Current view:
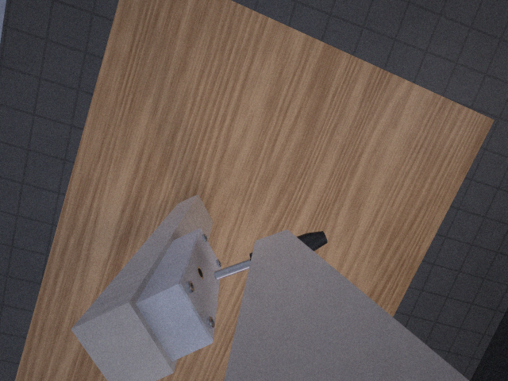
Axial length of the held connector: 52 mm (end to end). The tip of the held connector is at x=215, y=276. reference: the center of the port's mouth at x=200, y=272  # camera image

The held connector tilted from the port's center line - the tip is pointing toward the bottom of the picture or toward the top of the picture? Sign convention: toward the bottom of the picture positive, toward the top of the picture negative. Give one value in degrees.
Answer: -5

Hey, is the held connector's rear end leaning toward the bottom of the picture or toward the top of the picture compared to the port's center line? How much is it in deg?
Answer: 5° down

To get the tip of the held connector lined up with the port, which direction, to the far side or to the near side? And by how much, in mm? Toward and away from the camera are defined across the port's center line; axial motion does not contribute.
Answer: 9.5 mm to the far side

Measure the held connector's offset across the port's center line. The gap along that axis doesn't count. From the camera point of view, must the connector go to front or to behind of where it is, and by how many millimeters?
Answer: To behind, 9.5 mm

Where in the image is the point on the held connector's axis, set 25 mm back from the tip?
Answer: x=267, y=257

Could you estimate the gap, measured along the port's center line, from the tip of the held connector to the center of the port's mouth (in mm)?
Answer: 8.8

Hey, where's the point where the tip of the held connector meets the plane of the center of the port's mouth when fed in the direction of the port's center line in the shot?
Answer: x=197, y=284

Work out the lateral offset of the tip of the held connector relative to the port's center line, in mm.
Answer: 10.4
